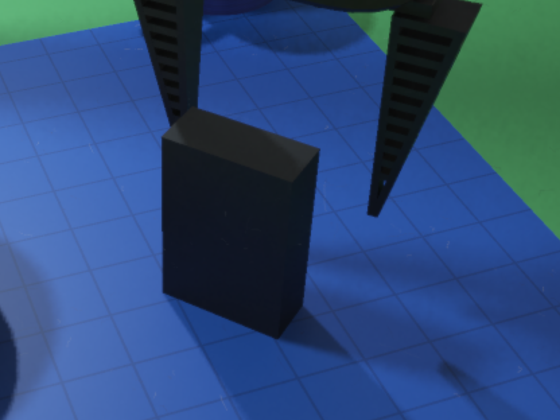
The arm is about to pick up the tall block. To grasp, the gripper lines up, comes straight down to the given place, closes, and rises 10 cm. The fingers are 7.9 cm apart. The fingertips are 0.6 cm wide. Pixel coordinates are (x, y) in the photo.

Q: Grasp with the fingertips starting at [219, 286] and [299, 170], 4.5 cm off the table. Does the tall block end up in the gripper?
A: Yes
